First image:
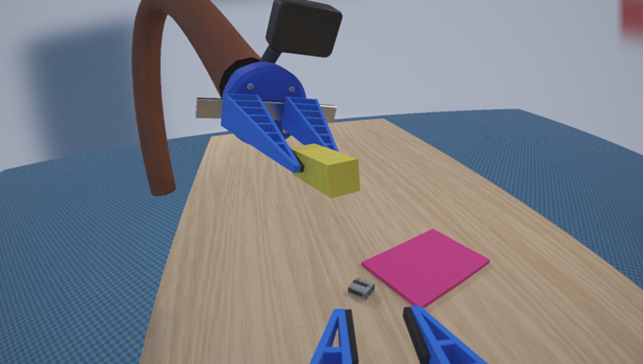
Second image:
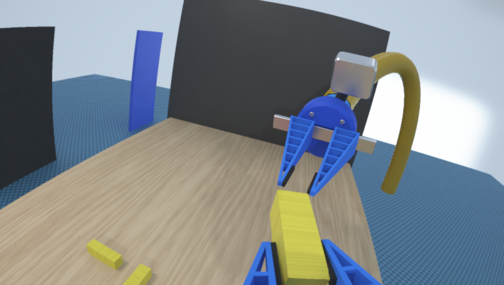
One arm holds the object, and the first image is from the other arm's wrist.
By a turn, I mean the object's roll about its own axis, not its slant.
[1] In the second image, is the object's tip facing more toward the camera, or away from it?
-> Away

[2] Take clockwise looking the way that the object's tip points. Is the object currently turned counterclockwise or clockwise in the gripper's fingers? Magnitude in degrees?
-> Clockwise, 11.0°
